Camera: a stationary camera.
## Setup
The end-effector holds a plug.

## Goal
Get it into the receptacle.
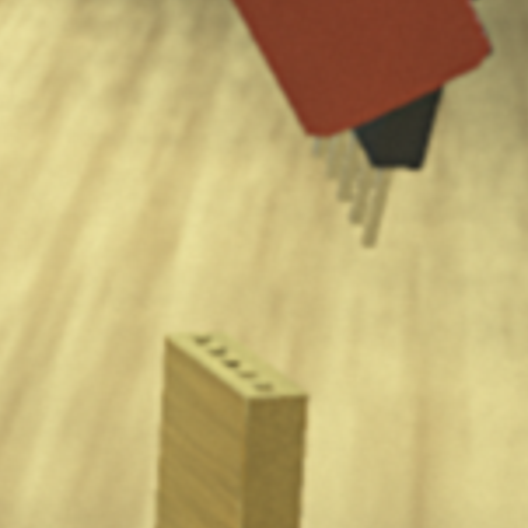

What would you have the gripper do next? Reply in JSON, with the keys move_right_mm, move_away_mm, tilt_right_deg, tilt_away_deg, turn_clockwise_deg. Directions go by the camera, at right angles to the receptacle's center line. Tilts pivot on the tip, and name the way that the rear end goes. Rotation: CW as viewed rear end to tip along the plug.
{"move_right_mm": -8.0, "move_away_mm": -33.5, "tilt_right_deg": -8, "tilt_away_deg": 19, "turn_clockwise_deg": -1}

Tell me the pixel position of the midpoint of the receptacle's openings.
[234, 363]

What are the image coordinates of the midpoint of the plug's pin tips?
[343, 199]

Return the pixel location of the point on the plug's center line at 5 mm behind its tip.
[355, 149]

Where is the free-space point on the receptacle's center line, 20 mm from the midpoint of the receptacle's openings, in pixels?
[249, 108]

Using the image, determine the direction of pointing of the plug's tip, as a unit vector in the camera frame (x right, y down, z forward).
[-0.20, 0.85, 0.50]

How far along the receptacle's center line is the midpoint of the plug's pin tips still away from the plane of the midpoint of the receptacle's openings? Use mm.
6.2 mm

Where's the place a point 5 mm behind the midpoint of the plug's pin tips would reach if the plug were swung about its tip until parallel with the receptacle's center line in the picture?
[346, 141]

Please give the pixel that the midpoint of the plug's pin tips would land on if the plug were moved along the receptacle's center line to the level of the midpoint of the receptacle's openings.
[338, 270]

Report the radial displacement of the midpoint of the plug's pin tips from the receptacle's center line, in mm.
34.5 mm

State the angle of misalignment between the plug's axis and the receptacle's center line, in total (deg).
20.8°
